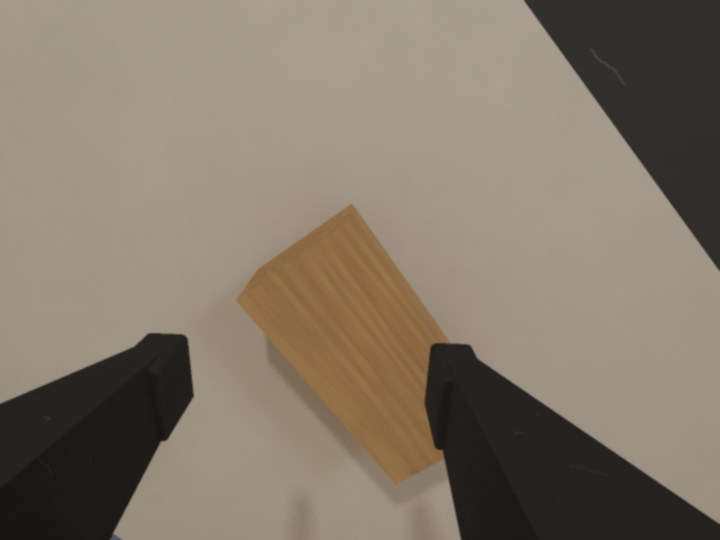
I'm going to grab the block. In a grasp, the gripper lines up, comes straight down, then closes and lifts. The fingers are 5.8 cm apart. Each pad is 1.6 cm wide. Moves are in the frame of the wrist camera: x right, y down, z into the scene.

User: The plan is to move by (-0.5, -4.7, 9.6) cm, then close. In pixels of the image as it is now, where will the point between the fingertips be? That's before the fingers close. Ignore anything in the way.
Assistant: (323, 223)

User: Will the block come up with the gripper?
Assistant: No.

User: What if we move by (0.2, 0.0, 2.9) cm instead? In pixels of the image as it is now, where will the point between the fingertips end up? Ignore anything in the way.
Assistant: (327, 348)

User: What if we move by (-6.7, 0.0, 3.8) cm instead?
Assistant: (125, 343)

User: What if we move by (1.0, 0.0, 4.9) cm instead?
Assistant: (353, 338)
